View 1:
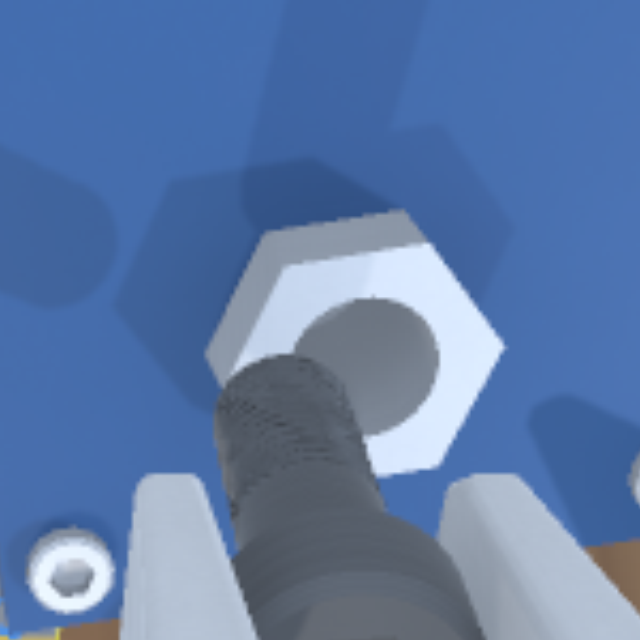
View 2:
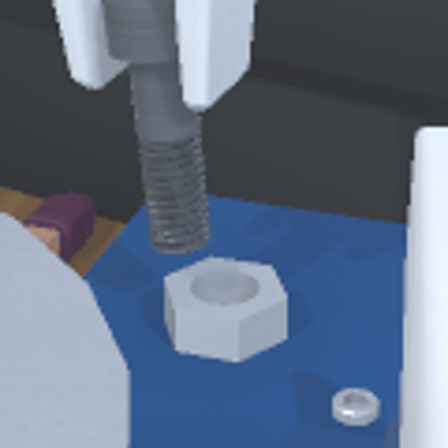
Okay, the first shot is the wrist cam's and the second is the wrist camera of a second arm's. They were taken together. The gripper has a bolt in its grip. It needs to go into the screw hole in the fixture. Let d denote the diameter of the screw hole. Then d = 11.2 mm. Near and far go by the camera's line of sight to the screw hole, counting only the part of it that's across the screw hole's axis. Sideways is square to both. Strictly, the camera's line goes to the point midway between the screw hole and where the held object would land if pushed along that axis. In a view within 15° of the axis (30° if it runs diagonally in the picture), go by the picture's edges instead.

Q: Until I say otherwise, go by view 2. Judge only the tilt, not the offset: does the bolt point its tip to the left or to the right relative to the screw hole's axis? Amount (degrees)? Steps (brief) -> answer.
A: Tip at (180, 242)
30 mm back along its center line: (160, 61)
If it were straight, that would be at (178, 64)
The difference has a component of 17.5 px to the left
At about 6.68 px/mm, that's 17.5 / 6.68 = 2.6 mm
Its back end leans asin(2.6 / 30) = 5° that way, so its tip points to the right
=> 5 degrees right
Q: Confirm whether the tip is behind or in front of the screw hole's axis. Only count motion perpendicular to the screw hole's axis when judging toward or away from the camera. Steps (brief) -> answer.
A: View 2: tip at (180, 242), screw hole at (224, 287)
View 1: tip at (280, 415), screw hole at (363, 368)
Let g be the gap along the axis, d the offset away from view 2's camera, and s the offset to the right in view 2
s ≈ -6.9 mm
In view 2 it looks 7.2 mm out along the axis: 0.87 g + 0.5 d + 0.01 s = 7.2
In view 1 it looks -0.2 mm out along the axis: 0.44 g - 0.89 d + 0.1 s = -0.2
Solving: g = 6.8 mm, d = 2.8 mm
=> behind
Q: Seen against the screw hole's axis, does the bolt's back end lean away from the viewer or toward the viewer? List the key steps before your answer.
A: If it were straight, the bolt would be seen about 62° from end-on
It's seen about 65° from end-on
Its back end leans 65 - 62 = 3° away from the viewer, so its tip points toward the viewer
=> away
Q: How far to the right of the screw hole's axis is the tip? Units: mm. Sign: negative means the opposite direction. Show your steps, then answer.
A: Tip at (180, 242), screw hole at (224, 287)
Gap along the axis ≈ 6.7 mm
Pushed straight in, it lands at (181, 279)
Its miss has a component of 43.3 px to the left
Scale that way ≈ 6.26 px/mm
Offset = 43.3 / 6.26 = 6.9 mm
=> -6.9
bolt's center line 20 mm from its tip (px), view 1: (312, 534)
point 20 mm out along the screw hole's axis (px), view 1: (433, 480)
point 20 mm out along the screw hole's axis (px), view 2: (224, 173)
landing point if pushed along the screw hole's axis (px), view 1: (262, 380)
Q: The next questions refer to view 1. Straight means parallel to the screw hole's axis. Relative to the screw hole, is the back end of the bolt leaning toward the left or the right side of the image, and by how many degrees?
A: Toward the left side, 5 degrees
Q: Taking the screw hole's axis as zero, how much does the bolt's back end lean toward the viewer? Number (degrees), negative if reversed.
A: 3
